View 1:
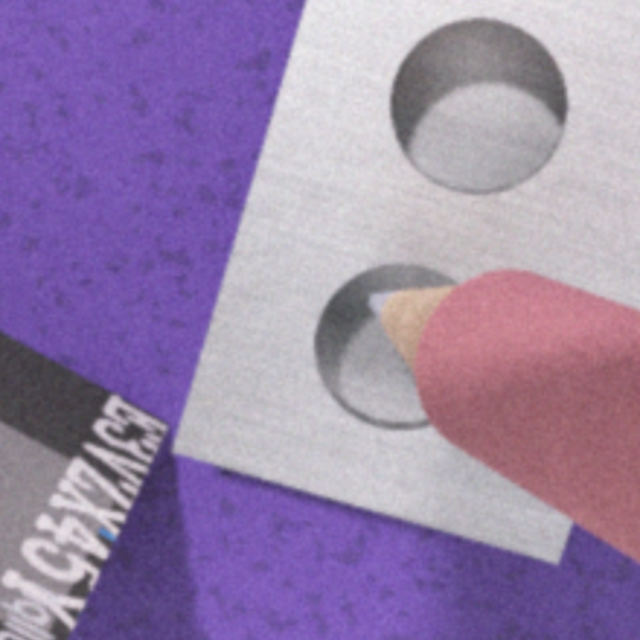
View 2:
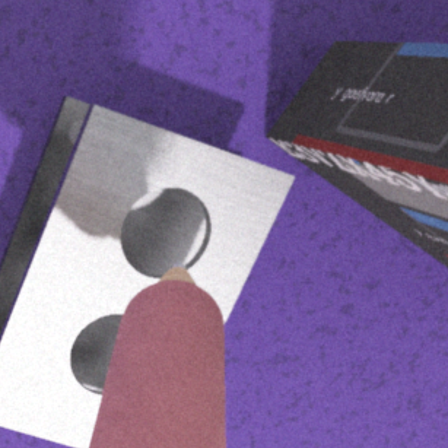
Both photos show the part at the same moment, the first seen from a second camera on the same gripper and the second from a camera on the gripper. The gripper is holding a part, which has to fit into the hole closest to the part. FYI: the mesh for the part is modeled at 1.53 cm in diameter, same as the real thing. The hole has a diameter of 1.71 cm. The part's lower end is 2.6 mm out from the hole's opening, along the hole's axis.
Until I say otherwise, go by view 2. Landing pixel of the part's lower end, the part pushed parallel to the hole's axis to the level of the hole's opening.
(174, 262)
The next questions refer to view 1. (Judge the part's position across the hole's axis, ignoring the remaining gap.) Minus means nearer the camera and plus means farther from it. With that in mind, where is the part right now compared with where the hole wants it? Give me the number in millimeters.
-5.1 mm
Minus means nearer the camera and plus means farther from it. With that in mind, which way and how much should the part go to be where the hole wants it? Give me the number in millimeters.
+5.1 mm
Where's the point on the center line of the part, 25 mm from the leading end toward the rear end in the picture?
(474, 349)
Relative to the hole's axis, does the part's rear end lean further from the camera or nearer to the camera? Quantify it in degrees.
7° nearer
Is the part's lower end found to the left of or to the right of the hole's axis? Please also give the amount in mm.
2.9 mm left
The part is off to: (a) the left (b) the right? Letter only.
a
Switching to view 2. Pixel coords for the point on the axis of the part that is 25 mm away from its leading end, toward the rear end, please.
(173, 313)
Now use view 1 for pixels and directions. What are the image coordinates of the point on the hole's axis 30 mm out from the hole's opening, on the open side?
(392, 449)
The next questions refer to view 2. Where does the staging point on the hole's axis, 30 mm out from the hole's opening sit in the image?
(231, 275)
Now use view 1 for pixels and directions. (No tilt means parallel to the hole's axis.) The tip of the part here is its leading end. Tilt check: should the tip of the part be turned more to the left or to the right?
right
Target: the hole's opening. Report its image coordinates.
(401, 348)
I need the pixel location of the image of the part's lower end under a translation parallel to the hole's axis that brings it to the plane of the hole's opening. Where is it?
(377, 294)
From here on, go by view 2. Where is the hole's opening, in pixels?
(165, 233)
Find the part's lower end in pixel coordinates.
(179, 265)
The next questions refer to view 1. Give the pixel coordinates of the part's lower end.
(376, 301)
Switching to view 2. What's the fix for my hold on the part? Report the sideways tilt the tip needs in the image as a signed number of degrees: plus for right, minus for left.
-21°
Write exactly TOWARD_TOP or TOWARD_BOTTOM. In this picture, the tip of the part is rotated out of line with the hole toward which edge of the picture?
TOWARD_TOP
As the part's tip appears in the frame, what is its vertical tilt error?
Tip tilted up
